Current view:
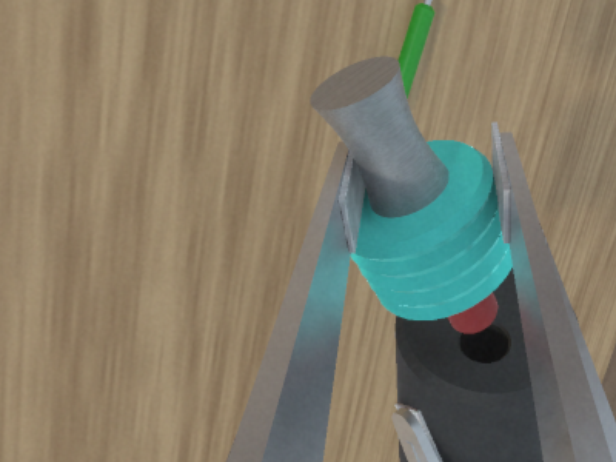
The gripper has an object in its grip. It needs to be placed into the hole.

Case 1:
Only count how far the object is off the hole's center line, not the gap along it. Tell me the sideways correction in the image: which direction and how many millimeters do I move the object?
Right, 3.0 mm
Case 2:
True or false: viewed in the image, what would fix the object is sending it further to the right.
True
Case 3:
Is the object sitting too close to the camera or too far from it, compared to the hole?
Too close
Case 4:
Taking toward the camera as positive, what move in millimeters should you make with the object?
-3.5 mm
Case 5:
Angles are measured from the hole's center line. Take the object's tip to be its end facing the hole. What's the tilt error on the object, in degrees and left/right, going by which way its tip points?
22° right
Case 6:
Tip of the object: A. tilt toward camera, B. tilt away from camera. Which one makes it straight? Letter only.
A
